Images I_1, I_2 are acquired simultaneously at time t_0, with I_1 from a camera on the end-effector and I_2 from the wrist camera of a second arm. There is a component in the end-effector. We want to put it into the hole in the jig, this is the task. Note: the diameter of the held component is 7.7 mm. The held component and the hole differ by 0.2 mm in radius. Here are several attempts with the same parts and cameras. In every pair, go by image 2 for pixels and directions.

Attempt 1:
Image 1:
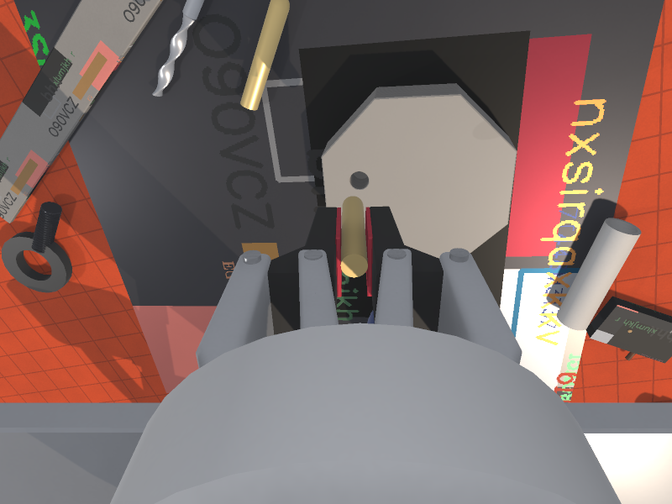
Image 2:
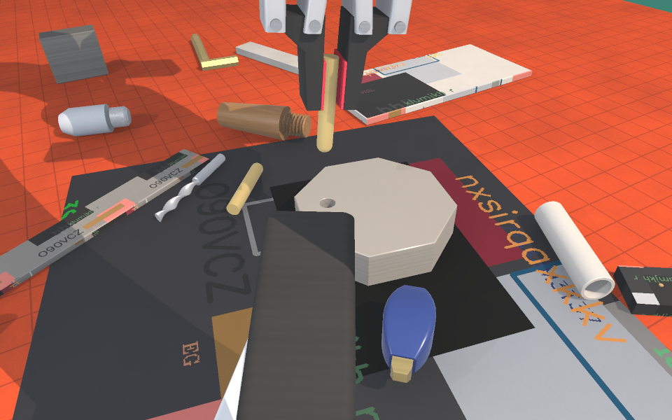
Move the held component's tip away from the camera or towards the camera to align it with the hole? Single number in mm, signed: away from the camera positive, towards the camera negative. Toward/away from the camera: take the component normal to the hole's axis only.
-3.5

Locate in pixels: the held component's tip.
(324, 151)

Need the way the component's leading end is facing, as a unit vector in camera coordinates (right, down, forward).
[-0.07, 0.82, 0.56]

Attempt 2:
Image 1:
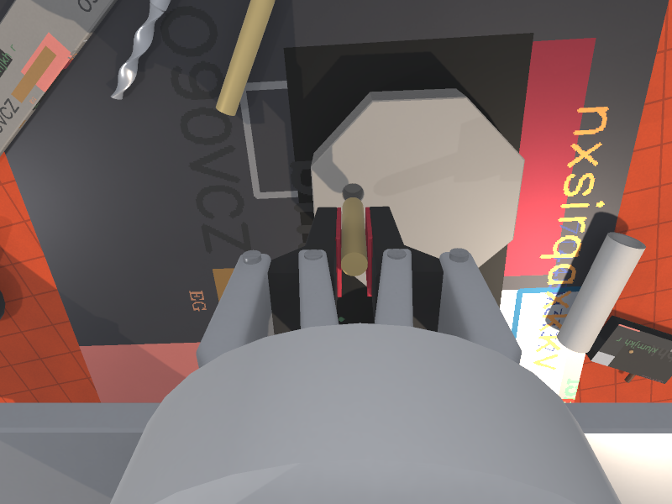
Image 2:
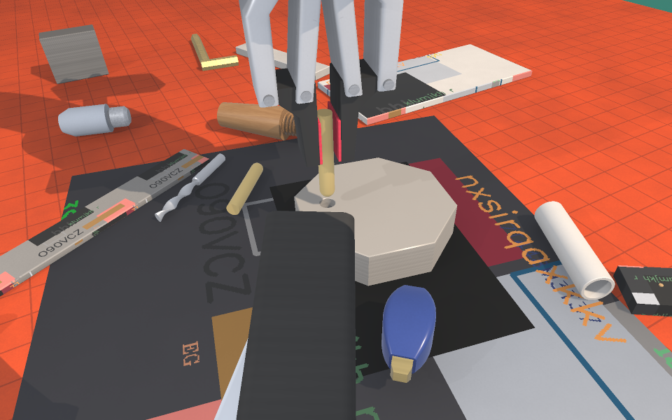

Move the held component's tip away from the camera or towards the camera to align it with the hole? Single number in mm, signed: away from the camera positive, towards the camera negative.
+1.7

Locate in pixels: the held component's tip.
(327, 195)

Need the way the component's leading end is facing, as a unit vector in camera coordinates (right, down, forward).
[0.02, 0.79, 0.62]

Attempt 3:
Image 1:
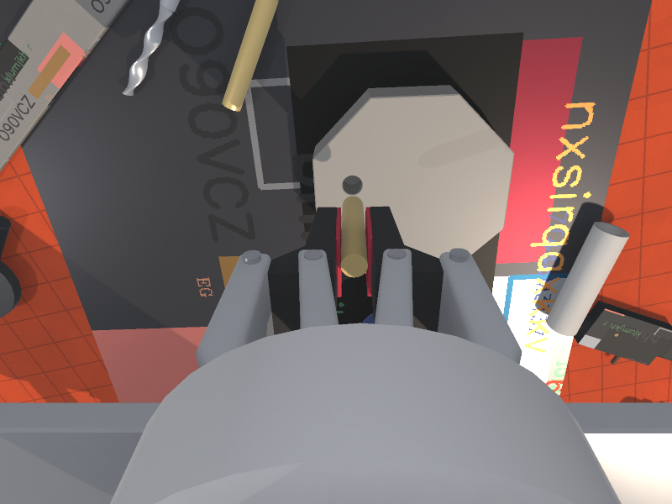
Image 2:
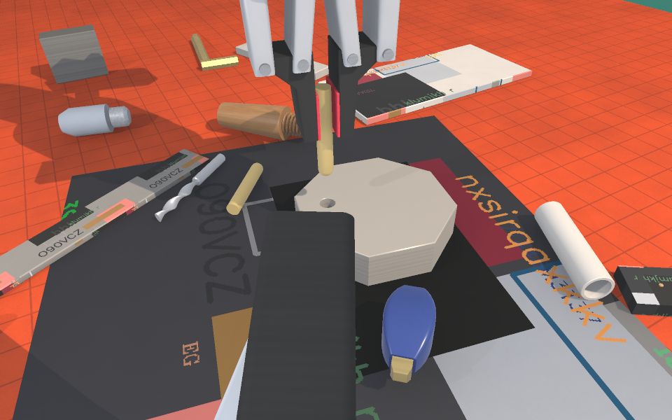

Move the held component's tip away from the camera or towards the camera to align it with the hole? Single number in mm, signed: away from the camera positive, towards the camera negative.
0.0

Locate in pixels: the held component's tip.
(326, 174)

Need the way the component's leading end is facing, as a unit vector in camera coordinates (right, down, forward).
[0.02, 0.79, 0.62]

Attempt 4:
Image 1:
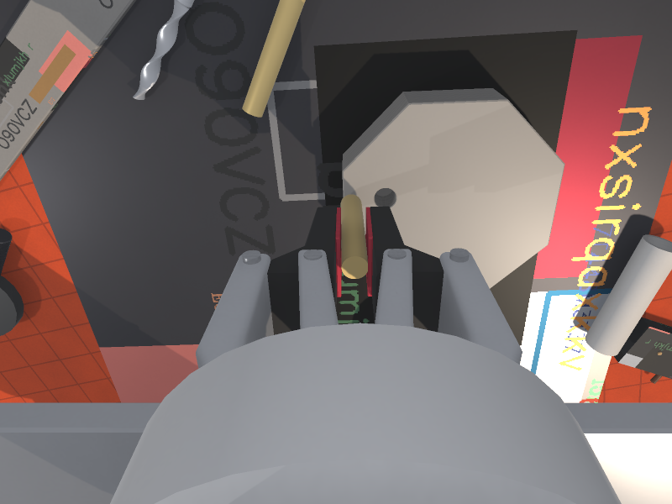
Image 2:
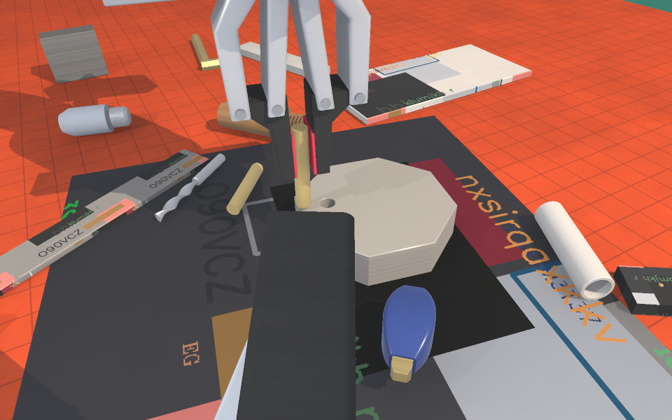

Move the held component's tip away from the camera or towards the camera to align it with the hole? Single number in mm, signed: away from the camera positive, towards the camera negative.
+2.9

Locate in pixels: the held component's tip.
(303, 207)

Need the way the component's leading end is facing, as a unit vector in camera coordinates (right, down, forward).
[0.00, 0.78, 0.62]

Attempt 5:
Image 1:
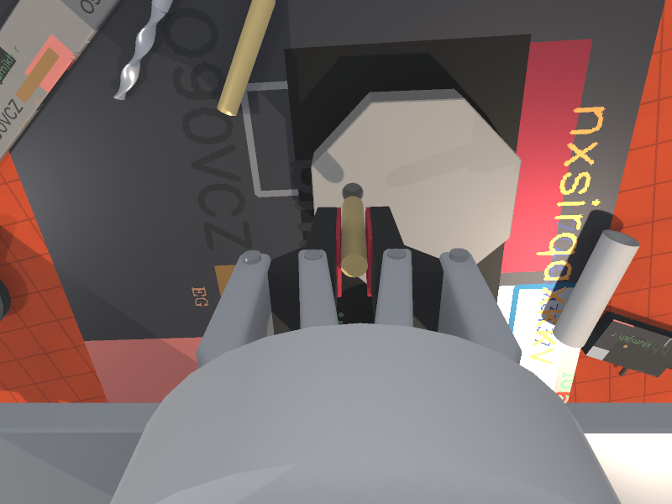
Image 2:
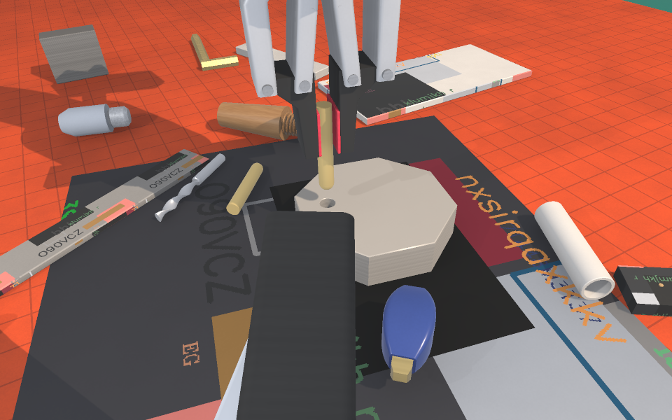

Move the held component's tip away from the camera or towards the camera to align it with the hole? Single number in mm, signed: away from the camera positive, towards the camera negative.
+0.1

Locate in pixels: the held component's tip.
(326, 188)

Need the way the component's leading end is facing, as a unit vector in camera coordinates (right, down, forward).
[0.02, 0.78, 0.62]

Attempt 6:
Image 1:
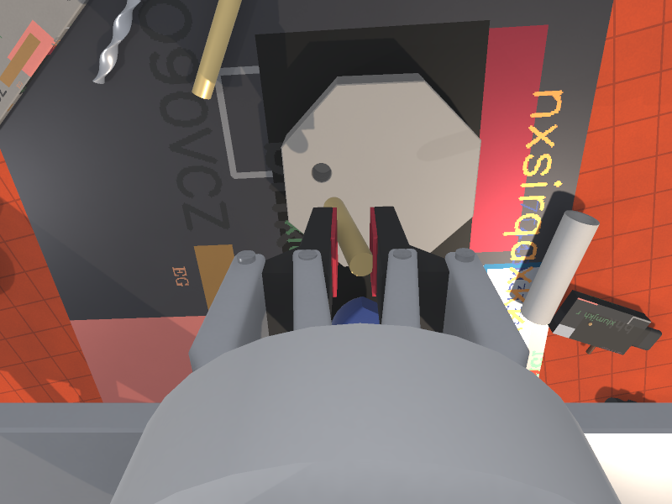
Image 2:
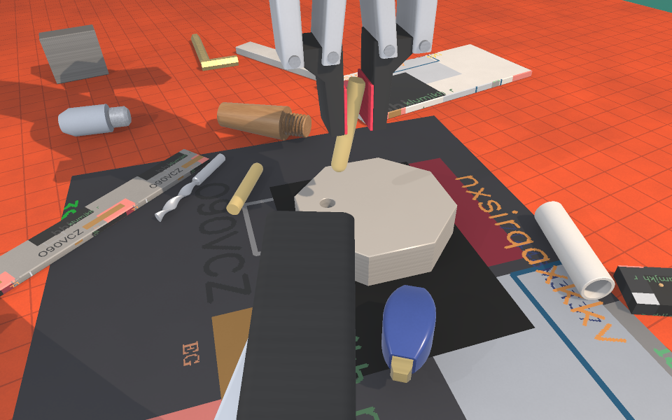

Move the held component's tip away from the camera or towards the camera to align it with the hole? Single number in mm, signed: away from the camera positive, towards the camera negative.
+3.2

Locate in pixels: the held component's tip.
(337, 170)

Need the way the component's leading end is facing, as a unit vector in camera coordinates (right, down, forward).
[-0.19, 0.81, 0.56]
